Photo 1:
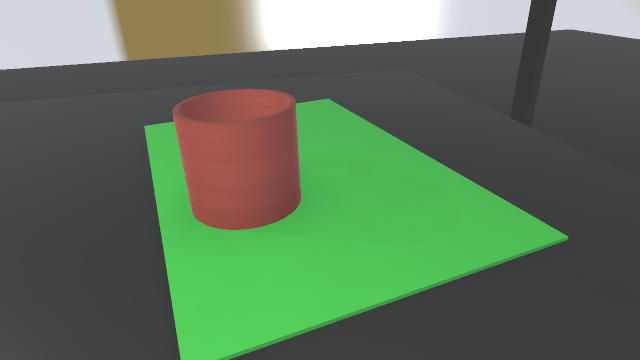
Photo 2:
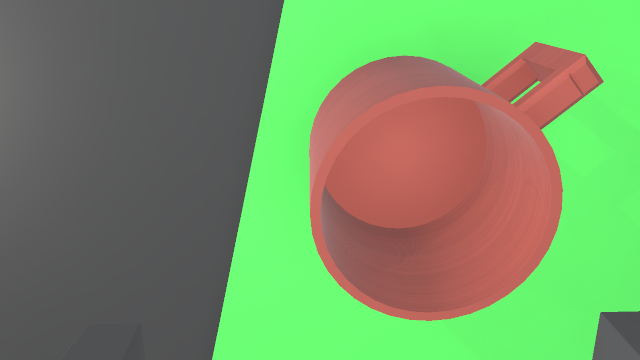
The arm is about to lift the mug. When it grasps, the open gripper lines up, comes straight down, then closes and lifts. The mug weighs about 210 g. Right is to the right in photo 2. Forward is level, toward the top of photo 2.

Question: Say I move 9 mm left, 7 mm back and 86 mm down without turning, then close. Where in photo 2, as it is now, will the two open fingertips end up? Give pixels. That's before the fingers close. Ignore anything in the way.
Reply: (191, 207) and (437, 201)

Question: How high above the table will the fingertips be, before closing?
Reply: 80 mm

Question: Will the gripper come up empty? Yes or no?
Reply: Yes

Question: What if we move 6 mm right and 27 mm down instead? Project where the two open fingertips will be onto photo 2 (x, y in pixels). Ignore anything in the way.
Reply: (204, 276) and (562, 268)

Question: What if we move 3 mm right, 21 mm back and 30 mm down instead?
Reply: (202, 349) and (534, 340)

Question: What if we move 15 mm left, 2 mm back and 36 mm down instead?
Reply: (124, 267) and (459, 260)
